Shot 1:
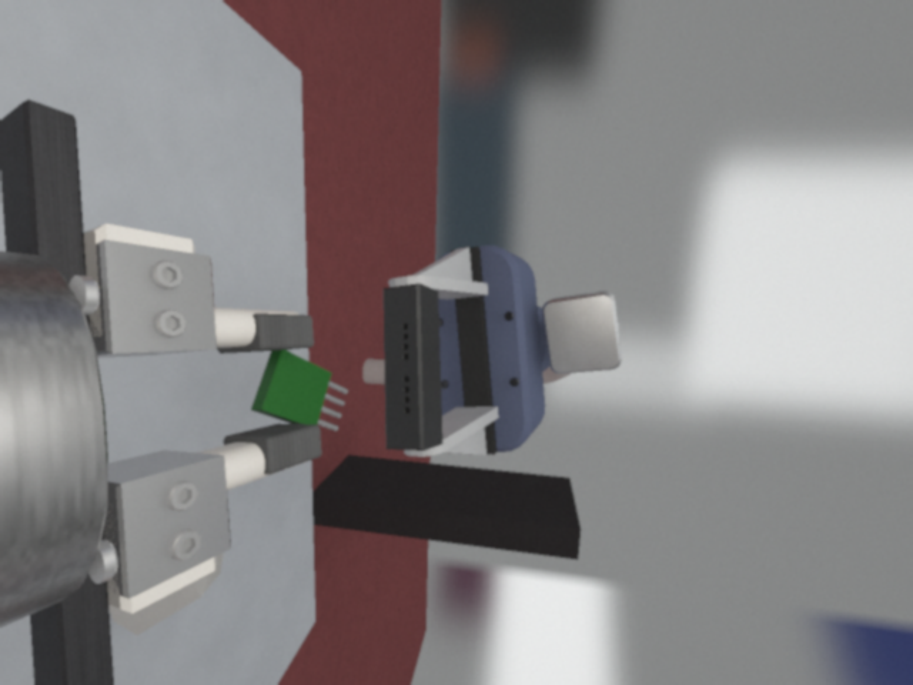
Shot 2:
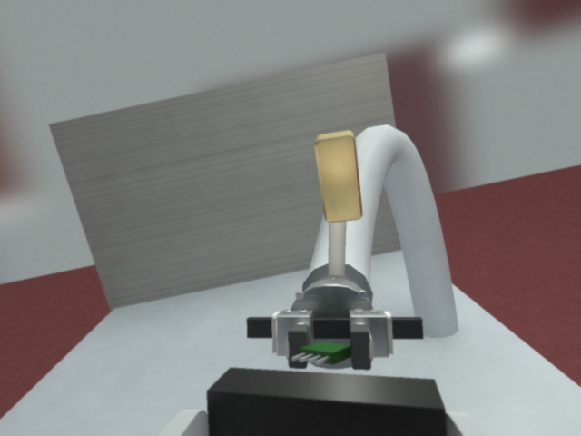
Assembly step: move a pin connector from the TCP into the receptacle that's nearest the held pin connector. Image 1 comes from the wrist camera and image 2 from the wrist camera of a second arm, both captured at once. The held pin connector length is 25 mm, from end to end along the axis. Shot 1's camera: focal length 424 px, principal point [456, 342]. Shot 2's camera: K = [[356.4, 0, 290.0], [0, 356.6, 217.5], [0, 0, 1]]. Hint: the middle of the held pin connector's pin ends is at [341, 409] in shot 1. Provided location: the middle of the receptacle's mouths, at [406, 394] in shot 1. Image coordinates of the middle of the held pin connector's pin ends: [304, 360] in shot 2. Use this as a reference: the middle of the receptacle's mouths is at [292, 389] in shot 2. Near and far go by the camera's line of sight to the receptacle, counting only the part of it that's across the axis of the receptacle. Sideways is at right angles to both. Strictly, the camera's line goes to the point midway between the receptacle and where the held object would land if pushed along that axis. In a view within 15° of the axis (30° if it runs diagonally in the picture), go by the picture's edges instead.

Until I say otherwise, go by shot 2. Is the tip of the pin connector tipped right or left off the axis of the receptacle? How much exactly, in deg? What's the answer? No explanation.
22 degrees left

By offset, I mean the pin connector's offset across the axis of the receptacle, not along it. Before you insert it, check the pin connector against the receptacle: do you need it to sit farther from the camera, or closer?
Closer

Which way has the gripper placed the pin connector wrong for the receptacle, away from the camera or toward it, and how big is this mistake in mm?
Away from the camera, 5 mm.

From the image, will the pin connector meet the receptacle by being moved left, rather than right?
No

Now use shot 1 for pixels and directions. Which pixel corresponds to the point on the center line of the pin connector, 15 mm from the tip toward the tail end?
[299, 392]

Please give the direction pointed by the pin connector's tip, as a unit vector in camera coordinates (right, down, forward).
[0.49, 0.41, 0.77]

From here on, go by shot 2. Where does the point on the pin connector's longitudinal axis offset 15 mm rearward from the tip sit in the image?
[324, 353]

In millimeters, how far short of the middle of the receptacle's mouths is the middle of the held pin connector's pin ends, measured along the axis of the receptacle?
30 mm

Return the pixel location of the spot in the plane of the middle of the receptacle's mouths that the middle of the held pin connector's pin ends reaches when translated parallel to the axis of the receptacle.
[283, 401]

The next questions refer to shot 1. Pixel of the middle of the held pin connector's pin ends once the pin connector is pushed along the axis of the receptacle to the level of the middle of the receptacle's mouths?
[397, 403]

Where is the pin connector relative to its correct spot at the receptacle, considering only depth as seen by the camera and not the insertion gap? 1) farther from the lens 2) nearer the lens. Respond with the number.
1

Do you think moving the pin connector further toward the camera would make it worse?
No
